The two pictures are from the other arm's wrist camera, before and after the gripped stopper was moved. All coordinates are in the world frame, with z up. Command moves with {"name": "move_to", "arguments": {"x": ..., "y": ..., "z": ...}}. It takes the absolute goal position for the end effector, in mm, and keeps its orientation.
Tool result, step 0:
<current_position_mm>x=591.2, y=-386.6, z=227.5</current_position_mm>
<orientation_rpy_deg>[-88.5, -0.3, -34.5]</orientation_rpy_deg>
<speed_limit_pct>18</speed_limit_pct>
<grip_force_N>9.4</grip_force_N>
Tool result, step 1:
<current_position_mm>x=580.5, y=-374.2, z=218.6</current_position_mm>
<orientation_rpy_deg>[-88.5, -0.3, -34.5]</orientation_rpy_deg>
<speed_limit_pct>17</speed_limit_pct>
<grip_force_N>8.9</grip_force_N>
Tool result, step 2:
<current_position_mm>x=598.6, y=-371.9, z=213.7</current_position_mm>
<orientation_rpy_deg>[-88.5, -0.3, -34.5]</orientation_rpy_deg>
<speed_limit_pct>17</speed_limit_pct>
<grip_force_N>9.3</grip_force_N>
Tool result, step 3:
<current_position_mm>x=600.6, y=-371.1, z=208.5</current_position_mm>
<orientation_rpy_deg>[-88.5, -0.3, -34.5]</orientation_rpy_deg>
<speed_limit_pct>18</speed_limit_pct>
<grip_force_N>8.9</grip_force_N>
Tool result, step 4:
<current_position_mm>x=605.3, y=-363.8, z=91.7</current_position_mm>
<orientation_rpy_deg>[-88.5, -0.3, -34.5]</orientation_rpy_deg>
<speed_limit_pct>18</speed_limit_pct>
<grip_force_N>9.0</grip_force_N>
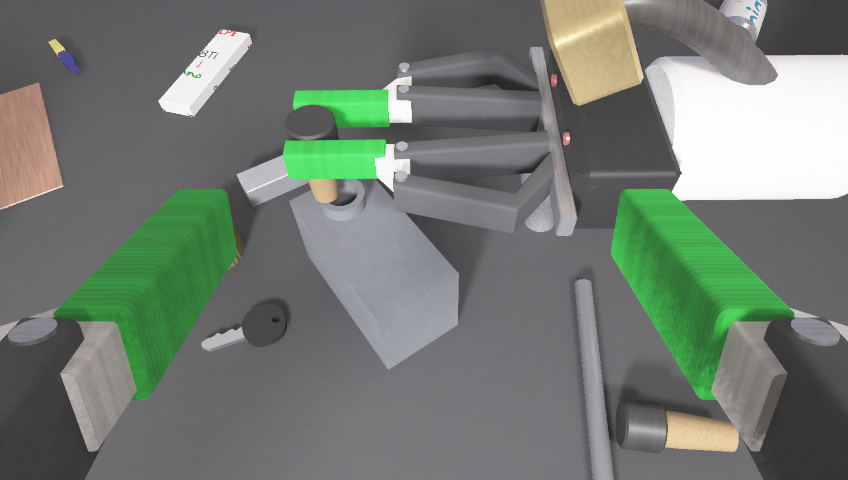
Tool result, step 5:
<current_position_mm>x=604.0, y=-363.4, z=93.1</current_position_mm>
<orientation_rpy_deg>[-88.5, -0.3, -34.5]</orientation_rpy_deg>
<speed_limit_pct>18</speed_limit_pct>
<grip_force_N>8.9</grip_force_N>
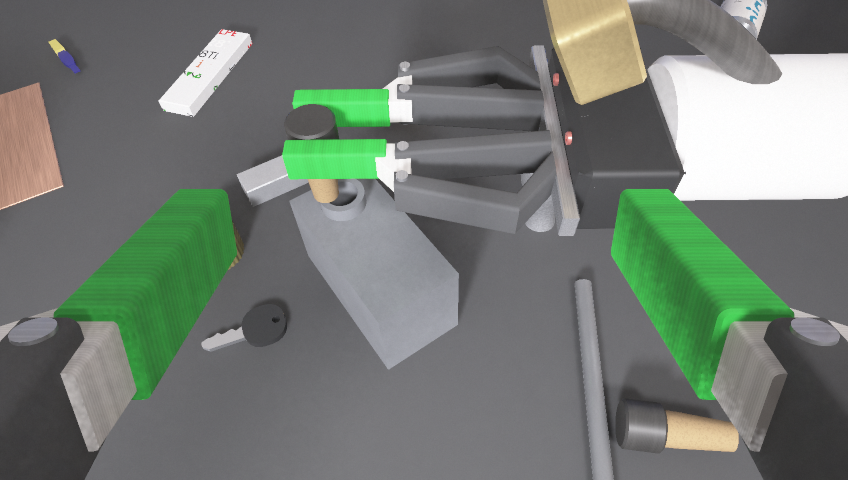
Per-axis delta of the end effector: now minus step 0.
x=12.8, y=23.2, z=-134.4
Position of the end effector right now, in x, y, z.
x=604.0, y=-363.4, z=93.1
